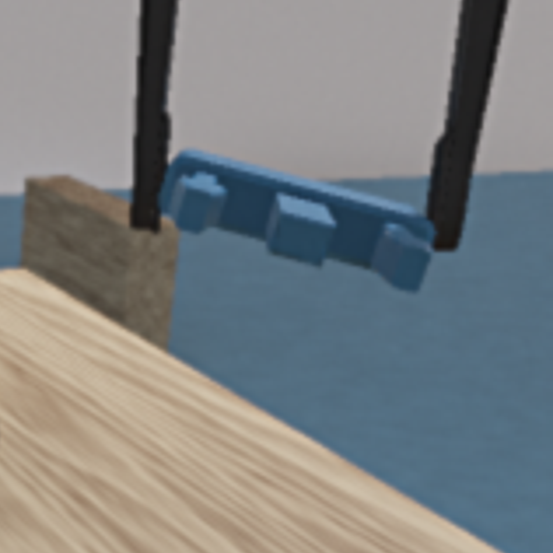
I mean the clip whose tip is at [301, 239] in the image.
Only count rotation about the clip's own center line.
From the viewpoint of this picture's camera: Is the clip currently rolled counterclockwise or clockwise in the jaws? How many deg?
clockwise, 11°
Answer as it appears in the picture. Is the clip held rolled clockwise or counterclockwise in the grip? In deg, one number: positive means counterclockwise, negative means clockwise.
-11
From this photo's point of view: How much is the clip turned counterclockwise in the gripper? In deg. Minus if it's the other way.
-11
